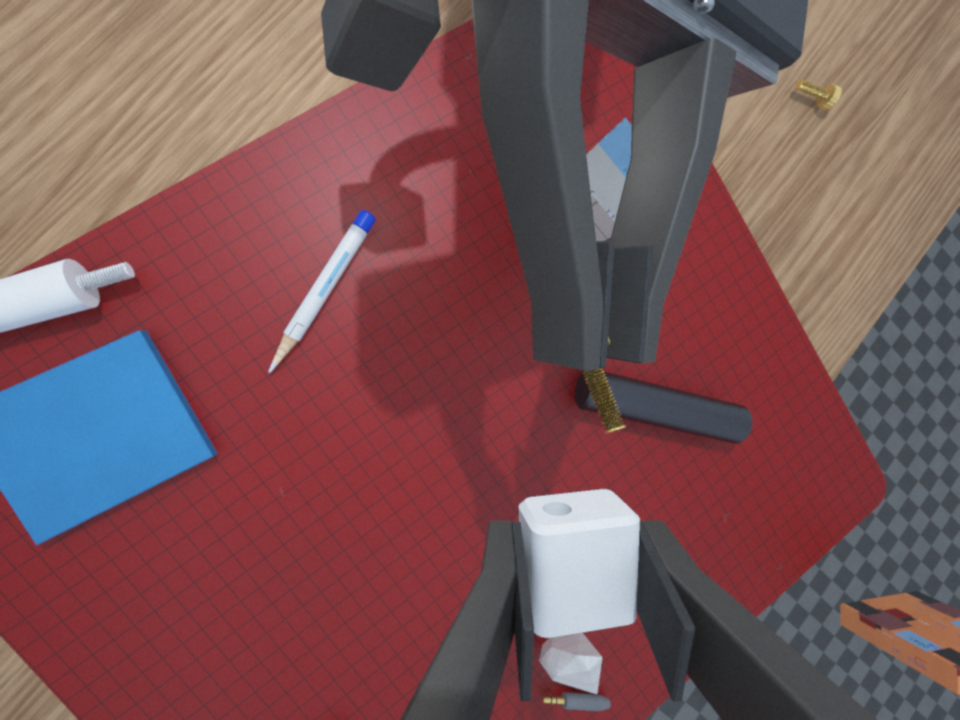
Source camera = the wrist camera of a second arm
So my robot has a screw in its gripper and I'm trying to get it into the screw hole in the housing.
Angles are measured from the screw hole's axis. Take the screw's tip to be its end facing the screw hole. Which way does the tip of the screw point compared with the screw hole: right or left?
Right
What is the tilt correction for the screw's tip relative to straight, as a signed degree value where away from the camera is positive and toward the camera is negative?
+19.8°
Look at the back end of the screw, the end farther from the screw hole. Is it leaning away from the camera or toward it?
Away
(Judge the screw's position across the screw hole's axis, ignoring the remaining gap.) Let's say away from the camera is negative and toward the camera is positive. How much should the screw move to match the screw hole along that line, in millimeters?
+21 mm
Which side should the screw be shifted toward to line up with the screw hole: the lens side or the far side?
the lens side
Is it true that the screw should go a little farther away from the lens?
No
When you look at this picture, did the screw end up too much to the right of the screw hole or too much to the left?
right
